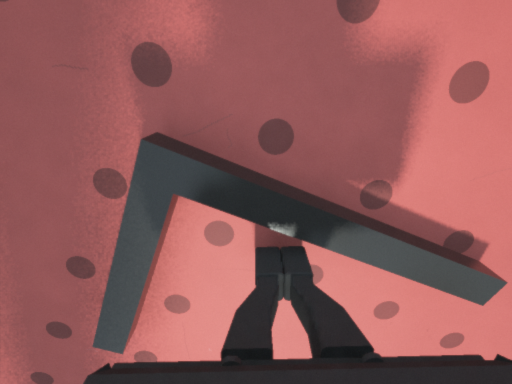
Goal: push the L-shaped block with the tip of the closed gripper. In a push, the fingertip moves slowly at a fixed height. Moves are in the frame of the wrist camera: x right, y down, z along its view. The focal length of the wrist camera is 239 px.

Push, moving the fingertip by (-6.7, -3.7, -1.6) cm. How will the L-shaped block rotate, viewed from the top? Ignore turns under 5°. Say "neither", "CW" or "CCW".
neither

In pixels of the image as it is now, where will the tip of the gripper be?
(112, 177)

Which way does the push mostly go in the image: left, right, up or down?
left

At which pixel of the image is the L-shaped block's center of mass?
(255, 244)

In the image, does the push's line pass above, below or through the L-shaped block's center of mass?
Through it

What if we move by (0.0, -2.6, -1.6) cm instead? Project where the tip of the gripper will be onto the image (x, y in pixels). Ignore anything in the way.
(283, 205)
